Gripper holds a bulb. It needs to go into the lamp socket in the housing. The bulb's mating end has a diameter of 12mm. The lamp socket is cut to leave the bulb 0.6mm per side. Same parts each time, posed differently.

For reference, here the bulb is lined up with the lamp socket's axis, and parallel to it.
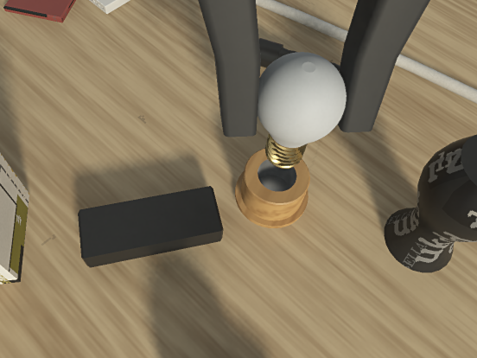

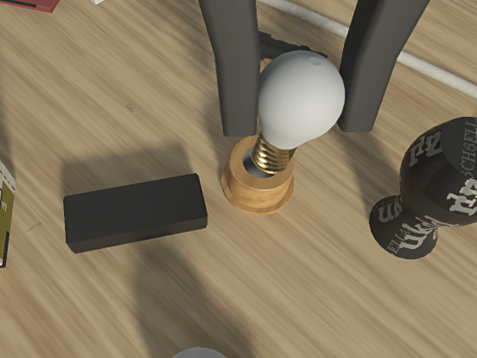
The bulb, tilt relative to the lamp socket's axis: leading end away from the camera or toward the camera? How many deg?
toward, 11 degrees
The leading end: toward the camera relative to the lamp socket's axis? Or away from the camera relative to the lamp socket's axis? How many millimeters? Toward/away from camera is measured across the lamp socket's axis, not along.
toward, 7 mm

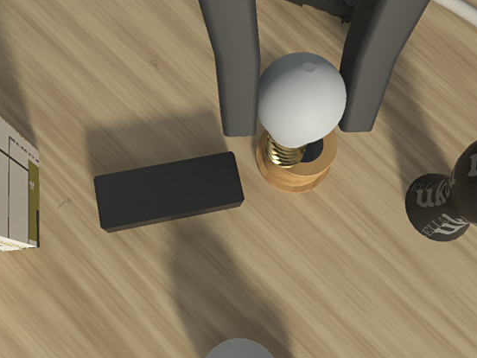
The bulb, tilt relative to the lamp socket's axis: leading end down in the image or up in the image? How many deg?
down, 15 degrees
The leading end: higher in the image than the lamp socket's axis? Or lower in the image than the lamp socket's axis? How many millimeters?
lower, 4 mm

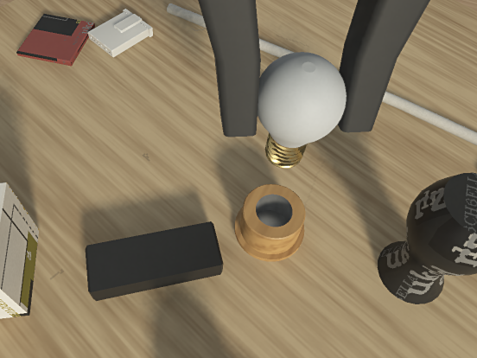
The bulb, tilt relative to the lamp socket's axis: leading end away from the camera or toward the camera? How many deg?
away, 3 degrees
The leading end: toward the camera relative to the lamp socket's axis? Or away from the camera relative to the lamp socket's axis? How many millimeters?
away, 5 mm

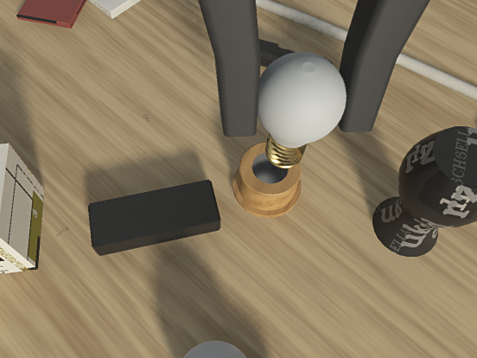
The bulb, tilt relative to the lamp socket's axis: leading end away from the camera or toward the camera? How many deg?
toward, 2 degrees
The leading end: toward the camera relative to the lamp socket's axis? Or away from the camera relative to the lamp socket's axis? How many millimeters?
toward, 7 mm

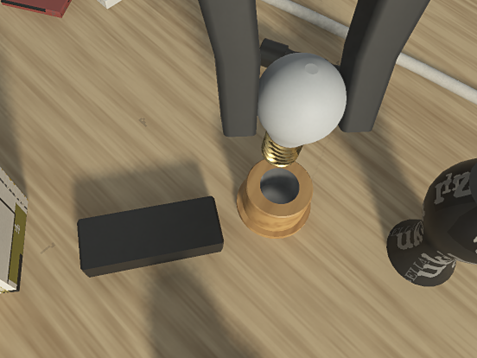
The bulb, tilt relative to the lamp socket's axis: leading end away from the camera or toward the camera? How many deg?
toward, 2 degrees
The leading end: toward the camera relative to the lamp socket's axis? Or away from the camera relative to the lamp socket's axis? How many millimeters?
away, 5 mm

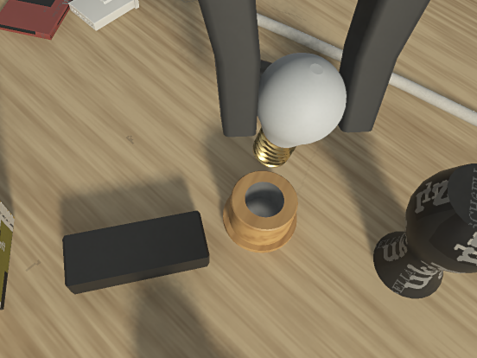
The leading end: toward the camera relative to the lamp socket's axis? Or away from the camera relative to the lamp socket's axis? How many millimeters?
away, 8 mm
